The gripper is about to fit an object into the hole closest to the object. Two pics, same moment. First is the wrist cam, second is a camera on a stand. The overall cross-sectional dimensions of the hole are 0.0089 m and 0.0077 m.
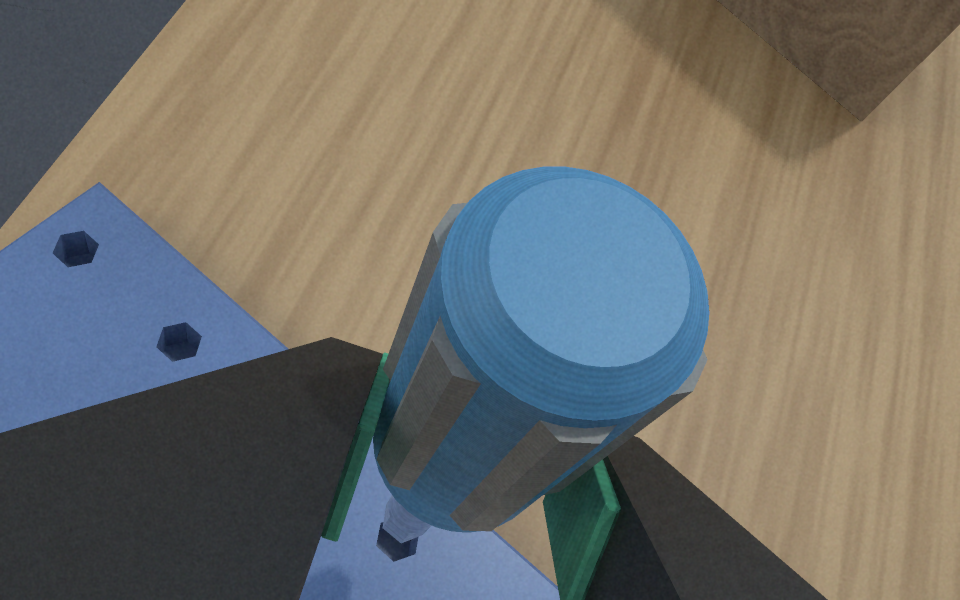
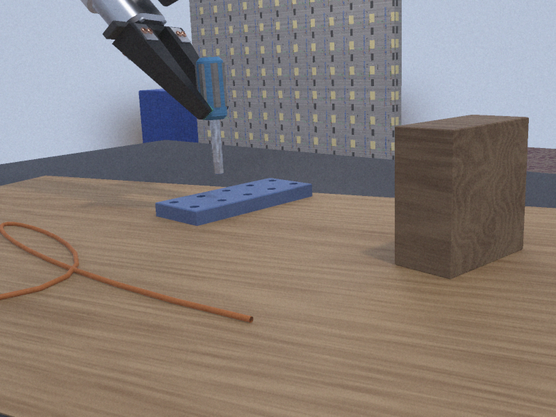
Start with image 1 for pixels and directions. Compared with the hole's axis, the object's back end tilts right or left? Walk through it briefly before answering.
Tip at (404, 520)
50 mm back along its center line: (466, 436)
If it were straight, that would be at (478, 424)
The difference has a component of 11.9 px left
At about 8.14 px/mm, that's 11.9 / 8.14 = 1.5 mm
Its back end leans asin(1.5 / 50) = 2° that way, so its tip points right
Final answer: left
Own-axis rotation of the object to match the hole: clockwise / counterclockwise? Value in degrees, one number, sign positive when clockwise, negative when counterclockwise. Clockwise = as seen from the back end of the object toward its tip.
2
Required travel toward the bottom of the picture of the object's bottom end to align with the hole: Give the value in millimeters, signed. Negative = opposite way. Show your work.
Tip at (404, 520), hole at (398, 538)
Gap along the axis ≈ 22.2 mm
Pushed straight in, it lands at (383, 546)
Its miss has a component of 9.2 px toward the bottom of the picture
Scale that way ≈ 5.34 px/mm
Offset = 9.2 / 5.34 = 1.7 mm
Final answer: -1.7
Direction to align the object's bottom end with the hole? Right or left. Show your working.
Tip at (404, 520), hole at (398, 538)
Gap along the axis ≈ 22.2 mm
Pushed straight in, it lands at (383, 546)
Its miss has a component of 14.2 px left
Scale that way ≈ 5.21 px/mm
Offset = 14.2 / 5.21 = 2.7 mm
Final answer: right
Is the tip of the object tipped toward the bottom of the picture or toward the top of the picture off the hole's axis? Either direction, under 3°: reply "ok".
ok
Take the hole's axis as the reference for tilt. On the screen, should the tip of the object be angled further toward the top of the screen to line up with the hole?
No
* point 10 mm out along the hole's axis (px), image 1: (407, 526)
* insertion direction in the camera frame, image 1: [-0.24, 0.44, 0.86]
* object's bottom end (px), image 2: (219, 173)
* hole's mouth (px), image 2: (222, 200)
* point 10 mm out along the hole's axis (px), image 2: (221, 188)
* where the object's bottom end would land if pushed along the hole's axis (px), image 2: (220, 199)
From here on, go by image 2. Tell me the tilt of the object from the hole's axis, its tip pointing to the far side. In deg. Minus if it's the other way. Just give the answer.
-2
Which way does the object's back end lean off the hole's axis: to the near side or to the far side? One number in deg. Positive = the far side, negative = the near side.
2
